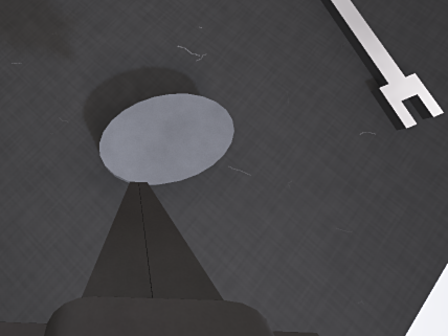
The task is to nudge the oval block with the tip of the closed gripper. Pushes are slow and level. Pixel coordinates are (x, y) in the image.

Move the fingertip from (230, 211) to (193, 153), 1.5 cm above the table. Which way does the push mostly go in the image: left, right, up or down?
up

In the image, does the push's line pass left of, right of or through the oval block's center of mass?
Right of it

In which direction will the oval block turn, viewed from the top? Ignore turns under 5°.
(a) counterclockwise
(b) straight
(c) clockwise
a
